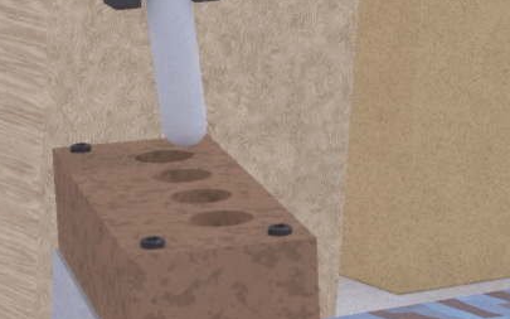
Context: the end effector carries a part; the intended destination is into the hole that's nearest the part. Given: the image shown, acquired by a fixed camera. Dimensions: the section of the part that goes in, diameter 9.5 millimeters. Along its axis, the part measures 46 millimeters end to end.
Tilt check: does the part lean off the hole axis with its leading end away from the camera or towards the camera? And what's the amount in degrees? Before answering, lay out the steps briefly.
Leading end at (187, 145)
30 mm back along its center line: (169, 6)
If it were straight, that would be at (179, 4)
The difference has a component of 0.9 px towards the camera
At about 0.74 px/mm, that's 0.9 / 0.74 = 1.2 mm
Its rear end leans asin(1.2 / 30) = 2° that way, so its leading end points away from the camera
Answer: away, 2°

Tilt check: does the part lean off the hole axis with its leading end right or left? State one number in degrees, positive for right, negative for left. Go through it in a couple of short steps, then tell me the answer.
Leading end at (187, 145)
30 mm back along its center line: (169, 6)
If it were straight, that would be at (179, 4)
The difference has a component of 10.7 px left
At about 4.81 px/mm, that's 10.7 / 4.81 = 2.2 mm
Its rear end leans asin(2.2 / 30) = 4° that way, so its leading end points right
Answer: 4

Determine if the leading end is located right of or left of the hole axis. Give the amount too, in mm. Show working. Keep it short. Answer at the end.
Leading end at (187, 145), hole at (164, 156)
Gap along the axis ≈ 1.9 mm
Pushed straight in, it lands at (187, 154)
Its miss has a component of 23.6 px right
Scale that way ≈ 4.73 px/mm
Offset = 23.6 / 4.73 = 5.0 mm
Answer: right, 5.0 mm
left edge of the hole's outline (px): (135, 158)
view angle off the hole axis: 78°
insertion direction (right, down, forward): [0.06, 0.97, 0.24]
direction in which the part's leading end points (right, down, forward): [0.13, 0.95, 0.28]
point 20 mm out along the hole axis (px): (159, 63)
